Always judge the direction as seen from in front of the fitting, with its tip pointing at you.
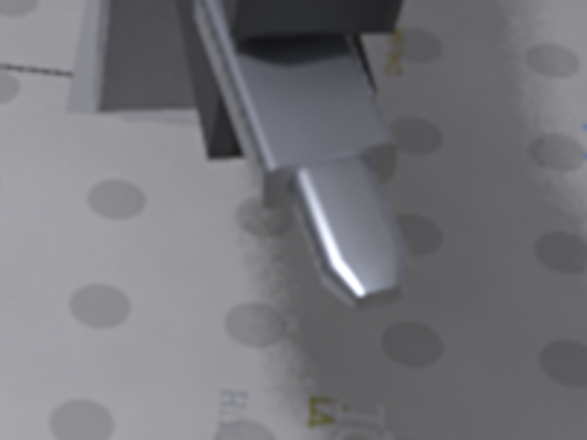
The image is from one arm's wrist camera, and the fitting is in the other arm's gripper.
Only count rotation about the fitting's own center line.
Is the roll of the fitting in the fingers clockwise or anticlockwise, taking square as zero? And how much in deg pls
anticlockwise, 8.5°
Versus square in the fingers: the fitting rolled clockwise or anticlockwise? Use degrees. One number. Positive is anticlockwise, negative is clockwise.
8.5
